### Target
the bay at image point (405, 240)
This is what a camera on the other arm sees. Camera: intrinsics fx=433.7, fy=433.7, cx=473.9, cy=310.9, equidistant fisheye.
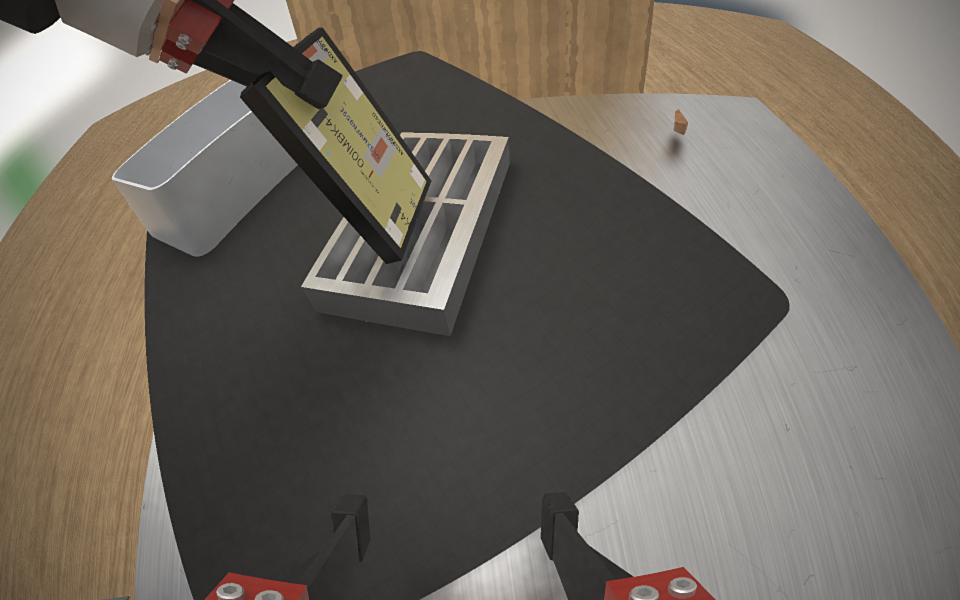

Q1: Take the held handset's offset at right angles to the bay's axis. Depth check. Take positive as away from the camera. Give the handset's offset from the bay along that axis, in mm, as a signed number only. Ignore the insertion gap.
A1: +9.8
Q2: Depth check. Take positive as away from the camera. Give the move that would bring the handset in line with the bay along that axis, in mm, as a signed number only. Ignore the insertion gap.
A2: -9.8
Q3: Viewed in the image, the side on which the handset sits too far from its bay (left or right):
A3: Right
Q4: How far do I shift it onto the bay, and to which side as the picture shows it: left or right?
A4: 5.9 mm to the left
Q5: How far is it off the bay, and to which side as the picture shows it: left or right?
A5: 5.9 mm to the right
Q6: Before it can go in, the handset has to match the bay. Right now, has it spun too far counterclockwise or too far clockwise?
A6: counterclockwise
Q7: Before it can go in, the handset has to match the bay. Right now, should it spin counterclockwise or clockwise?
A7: clockwise
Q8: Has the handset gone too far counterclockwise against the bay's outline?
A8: Yes
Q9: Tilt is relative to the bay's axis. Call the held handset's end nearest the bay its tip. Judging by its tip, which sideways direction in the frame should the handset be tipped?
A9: Left
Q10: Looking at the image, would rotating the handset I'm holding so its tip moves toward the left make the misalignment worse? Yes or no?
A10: No
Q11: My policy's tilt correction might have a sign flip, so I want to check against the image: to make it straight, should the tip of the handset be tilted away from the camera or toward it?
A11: The tip should be tilted away from the camera.
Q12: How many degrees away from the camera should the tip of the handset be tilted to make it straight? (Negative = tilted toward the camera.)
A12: 8.7°
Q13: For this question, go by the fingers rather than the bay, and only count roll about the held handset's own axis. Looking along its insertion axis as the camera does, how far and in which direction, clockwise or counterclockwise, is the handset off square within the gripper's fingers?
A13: It's 27.7° counterclockwise off square in the fingers.
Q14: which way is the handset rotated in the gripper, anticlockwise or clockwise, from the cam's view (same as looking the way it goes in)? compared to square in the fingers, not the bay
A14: anticlockwise
